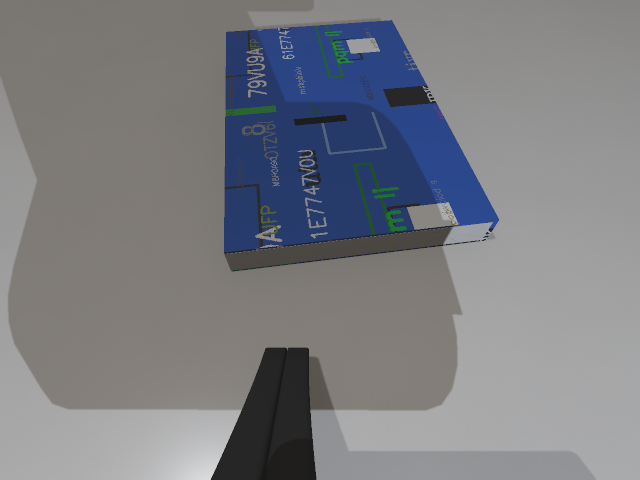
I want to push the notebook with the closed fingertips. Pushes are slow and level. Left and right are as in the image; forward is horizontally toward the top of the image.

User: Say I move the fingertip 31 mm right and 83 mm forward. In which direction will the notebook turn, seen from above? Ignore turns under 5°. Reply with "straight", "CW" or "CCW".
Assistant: CCW

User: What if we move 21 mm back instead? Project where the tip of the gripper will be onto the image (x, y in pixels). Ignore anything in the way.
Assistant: [283, 429]

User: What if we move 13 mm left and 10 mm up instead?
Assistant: [237, 341]

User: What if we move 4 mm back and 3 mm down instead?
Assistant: [287, 367]

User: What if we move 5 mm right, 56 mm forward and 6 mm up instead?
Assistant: [308, 198]
